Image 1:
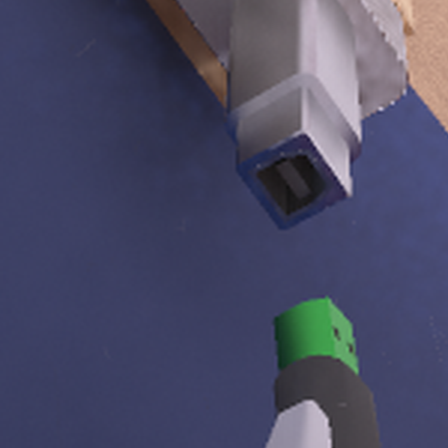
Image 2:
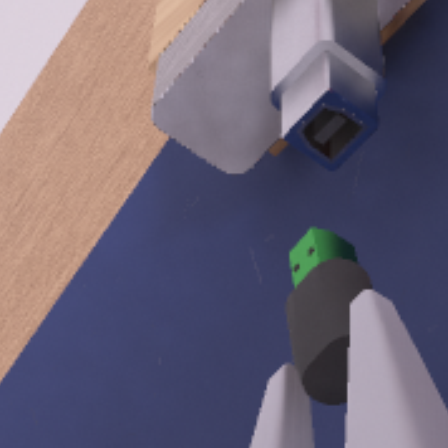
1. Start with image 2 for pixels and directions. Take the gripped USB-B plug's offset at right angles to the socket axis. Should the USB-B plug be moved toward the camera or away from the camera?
away from the camera
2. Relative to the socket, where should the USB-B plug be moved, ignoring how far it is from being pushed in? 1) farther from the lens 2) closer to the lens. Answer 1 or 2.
1
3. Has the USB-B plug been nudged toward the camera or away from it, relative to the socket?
Toward it
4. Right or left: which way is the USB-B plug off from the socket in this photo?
It's off to the left.
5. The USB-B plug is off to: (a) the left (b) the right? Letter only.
a
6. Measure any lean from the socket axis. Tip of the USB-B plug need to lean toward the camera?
Yes
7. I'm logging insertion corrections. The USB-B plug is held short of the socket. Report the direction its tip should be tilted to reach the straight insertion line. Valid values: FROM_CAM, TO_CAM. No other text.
TO_CAM
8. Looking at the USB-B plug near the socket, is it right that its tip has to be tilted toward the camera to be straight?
Yes
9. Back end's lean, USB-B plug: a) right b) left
a
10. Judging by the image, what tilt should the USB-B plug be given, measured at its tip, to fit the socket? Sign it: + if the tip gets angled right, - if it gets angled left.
5°
